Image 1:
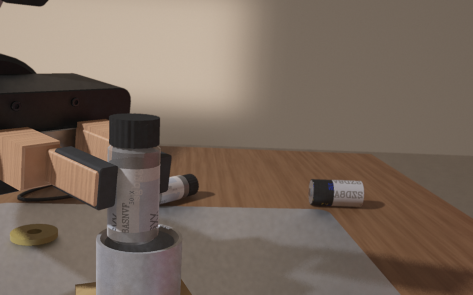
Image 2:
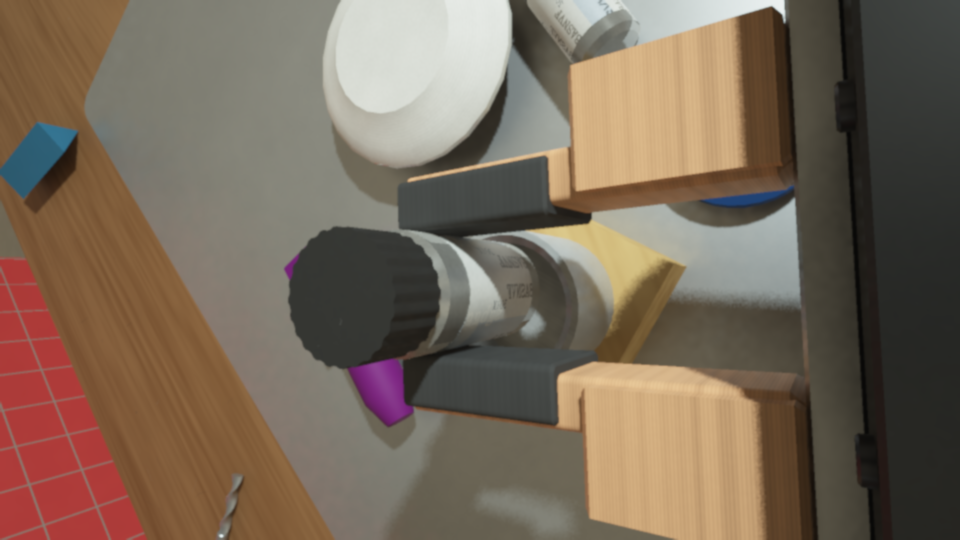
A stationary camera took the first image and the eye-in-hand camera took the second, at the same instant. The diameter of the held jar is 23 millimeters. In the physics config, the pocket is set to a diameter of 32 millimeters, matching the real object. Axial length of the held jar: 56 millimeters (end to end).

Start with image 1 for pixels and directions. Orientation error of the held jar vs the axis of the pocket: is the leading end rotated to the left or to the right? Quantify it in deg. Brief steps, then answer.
Leading end at (132, 237)
50 mm back along its center line: (134, 129)
If it were straight, that would be at (134, 129)
The difference has a component of 0.1 px to the right
At about 2.33 px/mm, that's 0.1 / 2.33 = 0.0 mm
Its rear end leans asin(0.0 / 50) = 0° that way
Answer: 0°

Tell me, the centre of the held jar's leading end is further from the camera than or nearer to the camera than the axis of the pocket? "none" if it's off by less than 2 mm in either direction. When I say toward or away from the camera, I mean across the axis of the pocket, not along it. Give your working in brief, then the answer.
Image 1: leading end at (132, 237), pocket at (140, 236)
Image 2: leading end at (499, 289), pocket at (502, 306)
Let g be the gap along the axis, d the offset away from image 1's camera, and s the offset to the right in image 1
s ≈ -3.2 mm
In image 1 it looks -0.1 mm out along the axis: 0.93 g + 0.37 d = -0.1
In image 2 it looks 0.1 mm out along the axis: 0.44 g - 0.6 d + 0.67 s = 0.1
Solving: g = 1.1 mm, d = -3.0 mm
Answer: nearer
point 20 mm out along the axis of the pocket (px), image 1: (140, 195)
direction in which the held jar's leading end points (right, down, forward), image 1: [-0.06, 0.98, 0.20]
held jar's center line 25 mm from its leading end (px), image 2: (445, 291)
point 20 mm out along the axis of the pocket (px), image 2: (461, 311)
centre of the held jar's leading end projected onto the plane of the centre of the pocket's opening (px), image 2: (501, 288)
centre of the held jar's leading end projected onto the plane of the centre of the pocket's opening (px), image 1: (132, 239)
